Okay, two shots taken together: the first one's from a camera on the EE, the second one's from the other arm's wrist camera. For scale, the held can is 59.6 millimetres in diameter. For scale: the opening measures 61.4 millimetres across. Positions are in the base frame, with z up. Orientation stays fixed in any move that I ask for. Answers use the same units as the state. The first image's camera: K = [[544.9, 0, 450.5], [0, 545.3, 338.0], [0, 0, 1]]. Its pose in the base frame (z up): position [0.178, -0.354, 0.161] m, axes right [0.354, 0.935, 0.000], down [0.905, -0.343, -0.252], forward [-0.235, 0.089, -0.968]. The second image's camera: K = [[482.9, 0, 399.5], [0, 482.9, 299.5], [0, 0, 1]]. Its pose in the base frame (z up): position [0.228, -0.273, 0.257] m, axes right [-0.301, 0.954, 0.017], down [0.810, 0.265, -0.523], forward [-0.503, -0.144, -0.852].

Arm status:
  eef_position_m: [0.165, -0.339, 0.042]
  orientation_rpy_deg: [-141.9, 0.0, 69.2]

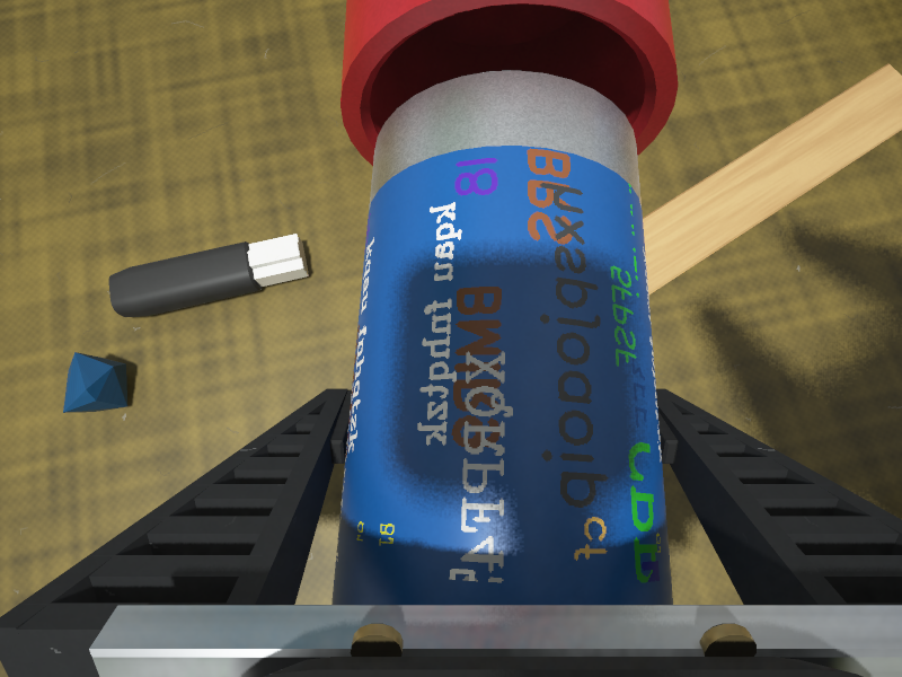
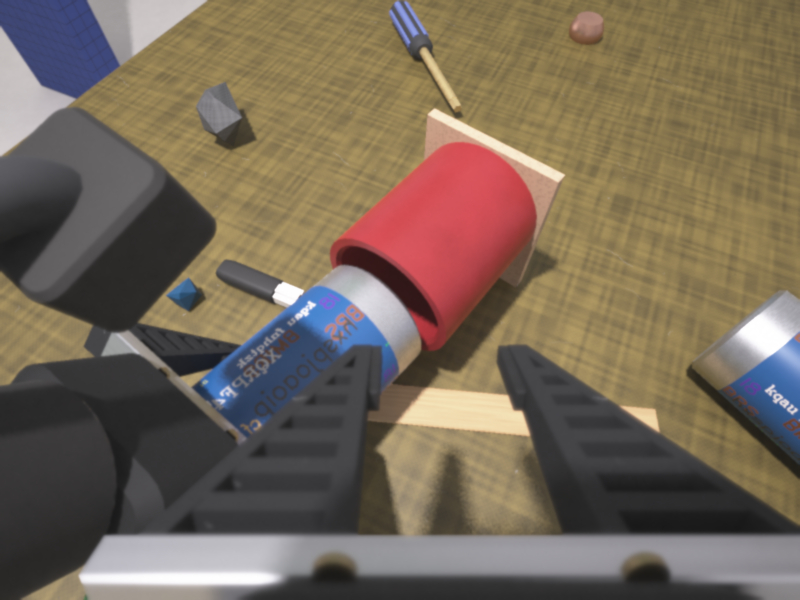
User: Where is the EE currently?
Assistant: [0.165, -0.339, 0.042]
